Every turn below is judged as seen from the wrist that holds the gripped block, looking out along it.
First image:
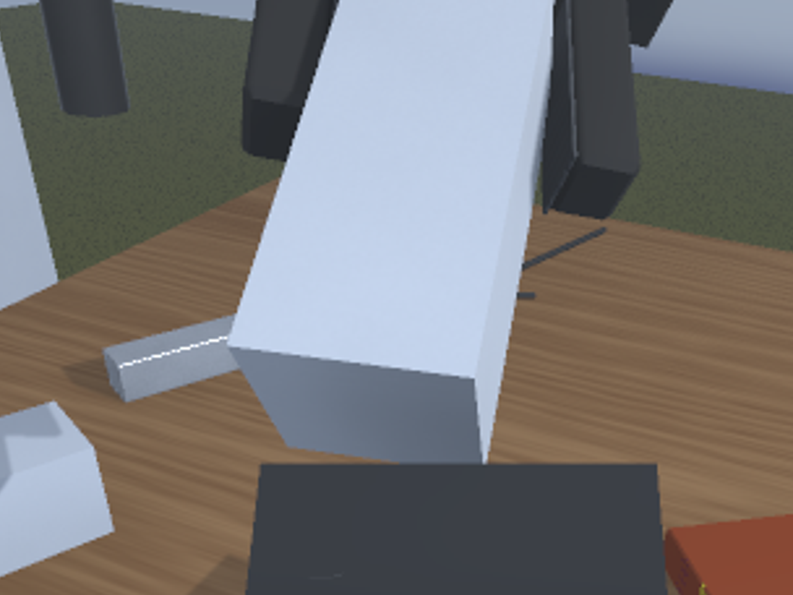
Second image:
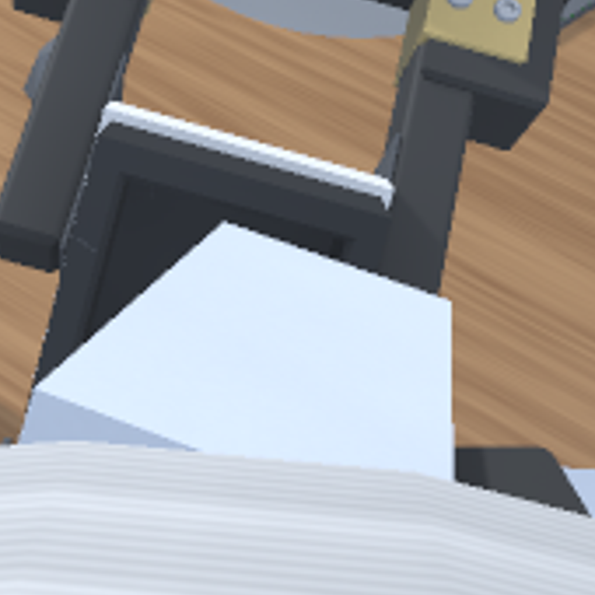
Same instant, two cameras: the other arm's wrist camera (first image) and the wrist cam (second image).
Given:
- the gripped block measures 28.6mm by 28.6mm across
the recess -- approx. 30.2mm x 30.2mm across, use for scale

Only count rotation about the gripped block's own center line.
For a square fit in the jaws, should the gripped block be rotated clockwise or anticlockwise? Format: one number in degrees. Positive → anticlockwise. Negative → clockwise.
18
